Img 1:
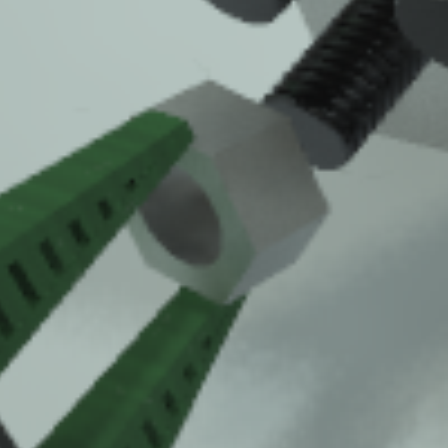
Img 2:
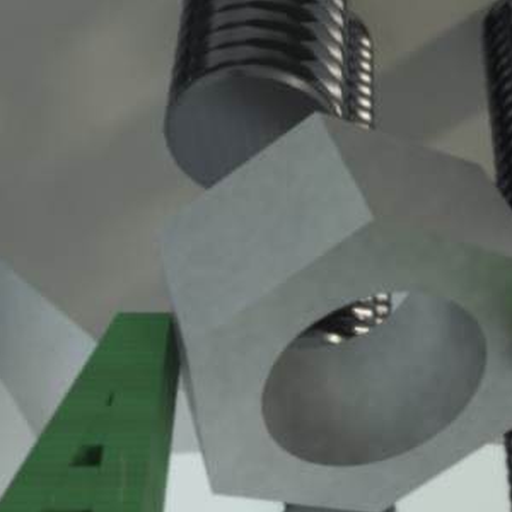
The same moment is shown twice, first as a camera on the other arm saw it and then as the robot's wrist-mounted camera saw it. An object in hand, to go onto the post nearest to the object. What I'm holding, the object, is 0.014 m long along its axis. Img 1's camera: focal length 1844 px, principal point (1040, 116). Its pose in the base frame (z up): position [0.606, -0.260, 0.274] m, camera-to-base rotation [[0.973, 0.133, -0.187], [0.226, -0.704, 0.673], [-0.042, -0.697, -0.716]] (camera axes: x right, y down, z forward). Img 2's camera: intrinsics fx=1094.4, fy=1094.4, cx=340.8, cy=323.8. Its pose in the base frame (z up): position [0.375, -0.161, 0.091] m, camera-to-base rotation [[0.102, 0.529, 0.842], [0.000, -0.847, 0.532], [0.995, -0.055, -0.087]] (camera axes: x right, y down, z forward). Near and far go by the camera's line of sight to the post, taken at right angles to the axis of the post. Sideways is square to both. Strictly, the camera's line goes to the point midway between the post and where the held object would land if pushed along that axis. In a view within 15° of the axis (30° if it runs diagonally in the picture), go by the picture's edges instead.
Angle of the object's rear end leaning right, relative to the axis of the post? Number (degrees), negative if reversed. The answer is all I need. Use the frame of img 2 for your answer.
16
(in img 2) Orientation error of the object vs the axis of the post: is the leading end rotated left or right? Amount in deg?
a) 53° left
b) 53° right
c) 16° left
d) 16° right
c
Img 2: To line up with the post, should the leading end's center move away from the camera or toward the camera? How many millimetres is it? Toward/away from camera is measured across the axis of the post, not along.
Toward, 1.7 mm
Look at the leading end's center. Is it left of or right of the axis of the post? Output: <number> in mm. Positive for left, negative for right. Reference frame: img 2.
-6.3
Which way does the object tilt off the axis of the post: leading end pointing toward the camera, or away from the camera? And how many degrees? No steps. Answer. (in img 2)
Away, 11°
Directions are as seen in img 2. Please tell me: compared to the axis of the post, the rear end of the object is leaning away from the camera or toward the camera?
Toward
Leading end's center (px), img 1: (254, 171)
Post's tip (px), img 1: (301, 136)
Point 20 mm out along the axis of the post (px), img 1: (220, 232)
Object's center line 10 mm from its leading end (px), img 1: (198, 201)
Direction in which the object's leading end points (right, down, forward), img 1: [0.45, -0.40, 0.80]
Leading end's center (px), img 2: (324, 269)
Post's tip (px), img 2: (255, 143)
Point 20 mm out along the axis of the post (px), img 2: (239, 328)
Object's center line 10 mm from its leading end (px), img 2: (361, 351)
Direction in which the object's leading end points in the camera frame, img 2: [-0.28, -0.64, 0.71]
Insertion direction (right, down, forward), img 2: [0.01, -0.79, 0.62]
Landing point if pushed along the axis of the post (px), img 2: (327, 162)
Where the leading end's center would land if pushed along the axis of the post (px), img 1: (304, 113)
